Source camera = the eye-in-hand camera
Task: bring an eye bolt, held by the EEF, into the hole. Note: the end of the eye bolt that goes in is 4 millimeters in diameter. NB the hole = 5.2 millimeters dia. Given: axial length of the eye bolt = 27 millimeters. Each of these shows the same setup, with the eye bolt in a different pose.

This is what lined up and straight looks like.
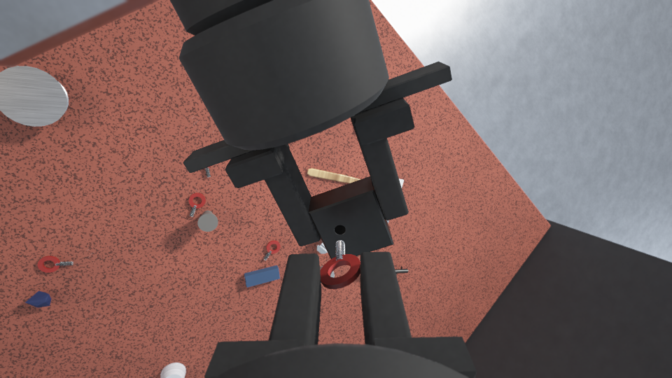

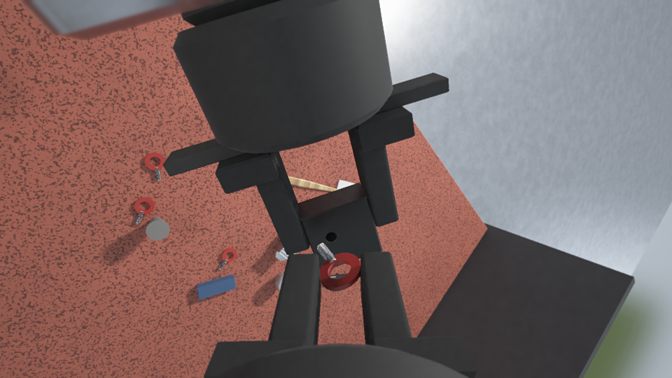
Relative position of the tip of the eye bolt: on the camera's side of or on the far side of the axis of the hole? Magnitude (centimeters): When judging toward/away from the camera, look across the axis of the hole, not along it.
camera's side, 0.14 cm
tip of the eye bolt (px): (321, 247)

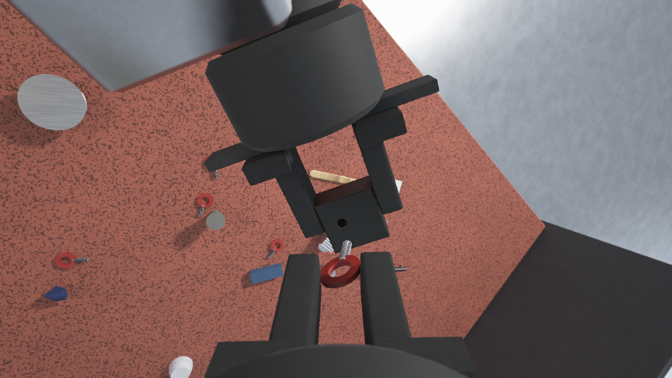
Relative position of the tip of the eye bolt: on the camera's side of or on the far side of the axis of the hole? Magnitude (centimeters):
camera's side, 0.62 cm
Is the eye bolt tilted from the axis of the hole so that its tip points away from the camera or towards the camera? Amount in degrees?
towards, 1 degree
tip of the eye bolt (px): (347, 243)

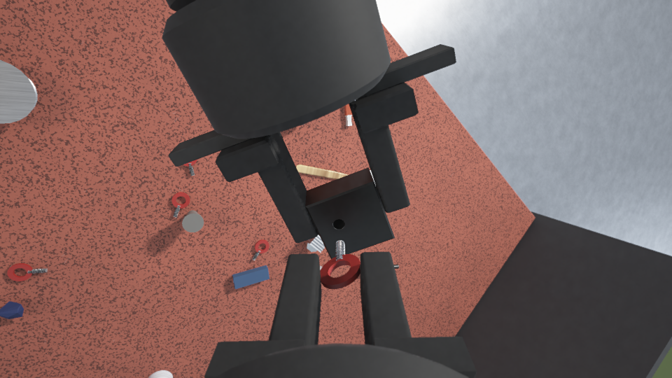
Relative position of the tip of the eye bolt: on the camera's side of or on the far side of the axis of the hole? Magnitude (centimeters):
far side, 0.64 cm
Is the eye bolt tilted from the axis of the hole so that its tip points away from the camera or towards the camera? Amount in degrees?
away, 1 degree
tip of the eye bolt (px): (340, 243)

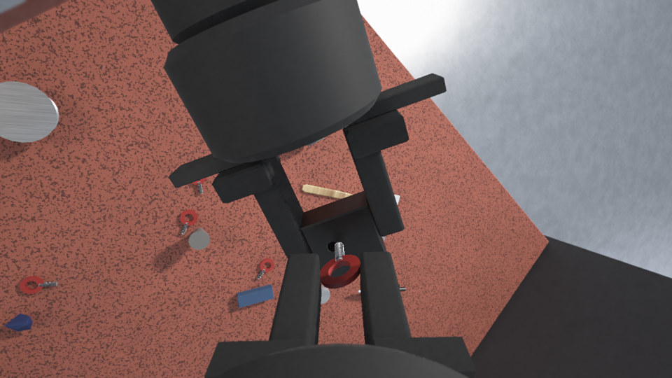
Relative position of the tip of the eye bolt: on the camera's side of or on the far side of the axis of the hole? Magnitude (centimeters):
camera's side, 0.22 cm
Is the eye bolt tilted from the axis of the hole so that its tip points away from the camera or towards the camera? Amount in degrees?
0 degrees
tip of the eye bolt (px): (338, 245)
